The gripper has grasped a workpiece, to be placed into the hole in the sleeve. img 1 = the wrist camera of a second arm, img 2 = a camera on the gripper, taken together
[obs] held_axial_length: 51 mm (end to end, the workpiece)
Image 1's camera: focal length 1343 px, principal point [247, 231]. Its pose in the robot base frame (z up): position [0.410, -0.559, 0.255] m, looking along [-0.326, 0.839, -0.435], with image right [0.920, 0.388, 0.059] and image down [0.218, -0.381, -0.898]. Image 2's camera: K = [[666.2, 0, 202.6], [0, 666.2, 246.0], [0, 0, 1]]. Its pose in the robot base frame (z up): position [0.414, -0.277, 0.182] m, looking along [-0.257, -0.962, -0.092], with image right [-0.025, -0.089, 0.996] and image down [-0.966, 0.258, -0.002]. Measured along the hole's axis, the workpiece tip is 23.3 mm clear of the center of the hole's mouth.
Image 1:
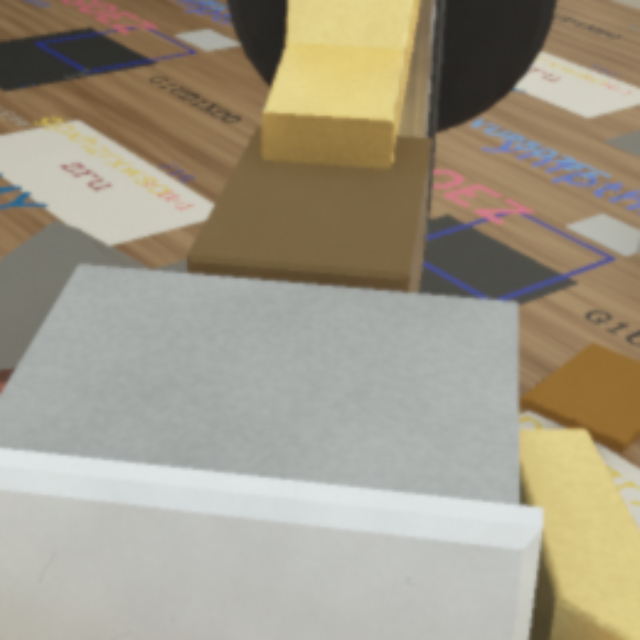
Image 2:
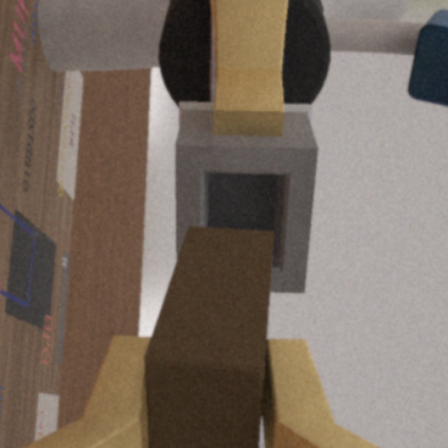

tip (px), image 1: [293, 340]
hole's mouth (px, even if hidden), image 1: [290, 436]
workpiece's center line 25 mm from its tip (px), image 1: [320, 257]
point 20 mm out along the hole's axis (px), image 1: [315, 334]
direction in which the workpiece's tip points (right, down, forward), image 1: [-0.18, 0.38, -0.91]
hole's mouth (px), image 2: [243, 223]
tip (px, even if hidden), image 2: [229, 277]
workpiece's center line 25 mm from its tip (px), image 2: [218, 338]
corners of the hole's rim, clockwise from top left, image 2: [204, 173], [286, 176], [279, 269], [203, 267]
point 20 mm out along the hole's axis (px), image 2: [243, 259]
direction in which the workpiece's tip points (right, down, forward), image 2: [0.13, -0.46, 0.88]
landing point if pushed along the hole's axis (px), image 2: [230, 232]
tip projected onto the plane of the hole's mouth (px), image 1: [261, 458]
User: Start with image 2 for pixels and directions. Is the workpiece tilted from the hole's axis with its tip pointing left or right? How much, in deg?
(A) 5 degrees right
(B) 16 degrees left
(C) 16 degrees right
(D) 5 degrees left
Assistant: A
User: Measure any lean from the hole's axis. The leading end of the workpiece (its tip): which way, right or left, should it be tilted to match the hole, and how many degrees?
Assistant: Left, 5°
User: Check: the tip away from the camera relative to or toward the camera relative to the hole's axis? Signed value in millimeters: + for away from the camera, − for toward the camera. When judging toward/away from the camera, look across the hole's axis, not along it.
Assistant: 3
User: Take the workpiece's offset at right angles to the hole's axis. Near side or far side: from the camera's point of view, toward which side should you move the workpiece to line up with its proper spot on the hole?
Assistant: Near side
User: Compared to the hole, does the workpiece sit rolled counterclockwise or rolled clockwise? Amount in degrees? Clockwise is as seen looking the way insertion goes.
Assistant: 0 degrees
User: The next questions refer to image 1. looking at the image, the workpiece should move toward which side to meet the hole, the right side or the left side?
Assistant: the right side
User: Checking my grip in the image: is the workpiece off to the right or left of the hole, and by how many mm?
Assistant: Left, 2 mm
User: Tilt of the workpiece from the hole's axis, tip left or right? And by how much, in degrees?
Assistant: left, 1 degree
